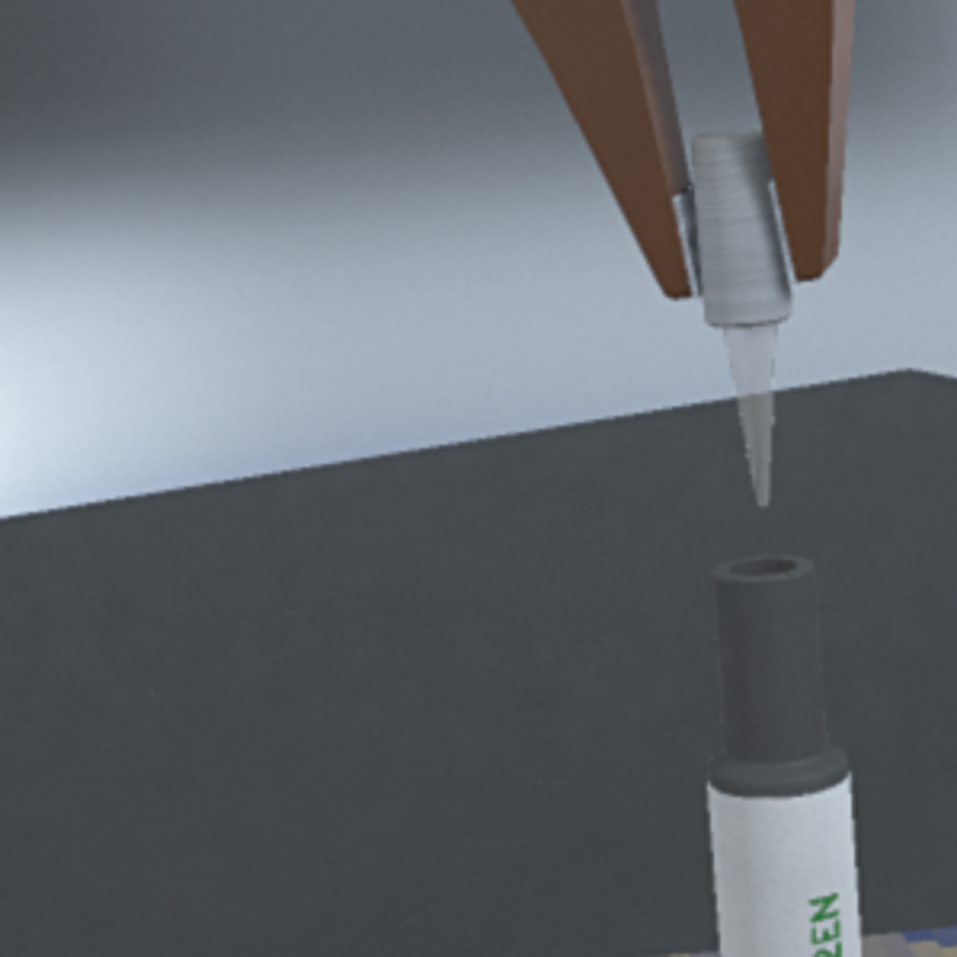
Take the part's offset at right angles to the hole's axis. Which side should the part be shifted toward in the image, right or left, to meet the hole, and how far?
Left, 1.0 mm
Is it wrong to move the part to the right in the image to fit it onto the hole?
Yes
